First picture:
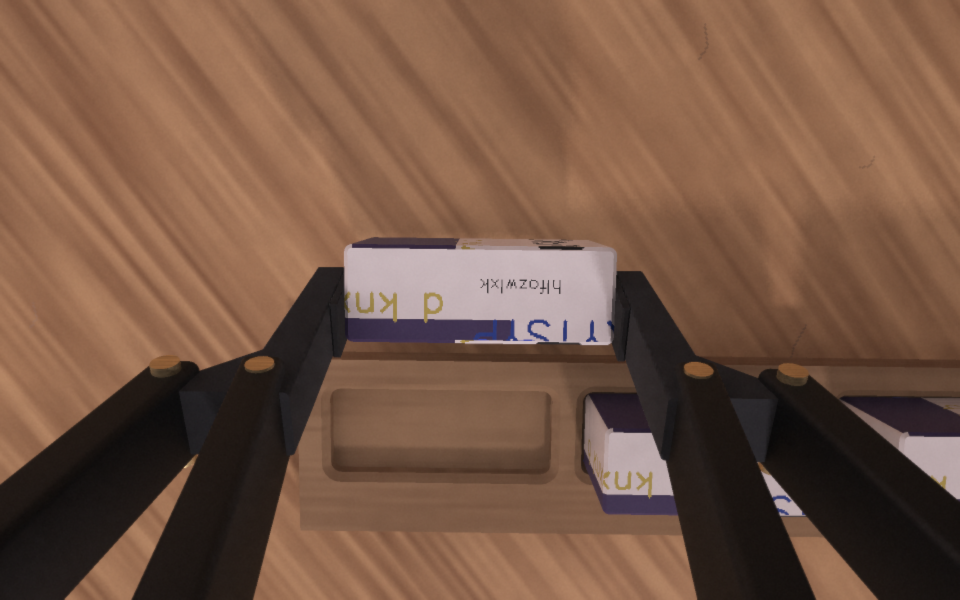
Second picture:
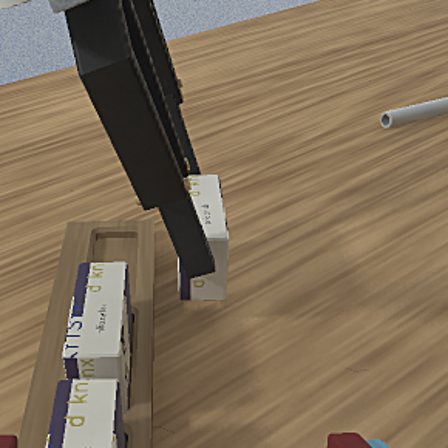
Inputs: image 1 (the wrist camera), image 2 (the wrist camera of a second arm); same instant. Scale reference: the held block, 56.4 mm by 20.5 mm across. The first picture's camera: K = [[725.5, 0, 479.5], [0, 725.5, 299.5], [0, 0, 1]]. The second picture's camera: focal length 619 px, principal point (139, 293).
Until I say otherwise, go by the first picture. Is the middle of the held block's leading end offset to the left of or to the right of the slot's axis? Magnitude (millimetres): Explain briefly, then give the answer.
Leading end at (480, 279), slot at (440, 434)
Gap along the axis ≈ 3.5 mm
Pushed straight in, it lands at (480, 278)
Its miss has a component of 40.1 px right
Scale that way ≈ 3.86 px/mm
Offset = 40.1 / 3.86 = 10.4 mm
=> 10.4 mm right
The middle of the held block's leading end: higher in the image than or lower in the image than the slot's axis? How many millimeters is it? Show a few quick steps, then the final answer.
Leading end at (480, 279), slot at (440, 434)
Gap along the axis ≈ 3.5 mm
Pushed straight in, it lands at (480, 278)
Its miss has a component of 156.1 px toward the top of the picture
Scale that way ≈ 3.78 px/mm
Offset = 156.1 / 3.78 = 41.3 mm
=> 41.3 mm higher
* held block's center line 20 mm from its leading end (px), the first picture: (480, 288)
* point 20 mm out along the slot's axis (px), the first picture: (435, 460)
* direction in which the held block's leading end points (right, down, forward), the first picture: [0.00, -0.13, 0.99]
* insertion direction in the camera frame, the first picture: [0.00, -0.13, 0.99]
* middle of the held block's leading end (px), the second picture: (199, 264)
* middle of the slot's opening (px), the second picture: (113, 260)
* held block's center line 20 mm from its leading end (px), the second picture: (200, 227)
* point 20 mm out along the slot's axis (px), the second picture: (110, 225)
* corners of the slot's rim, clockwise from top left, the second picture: (95, 229), (138, 227), (134, 296), (84, 297)
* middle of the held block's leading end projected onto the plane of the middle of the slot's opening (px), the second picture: (199, 270)
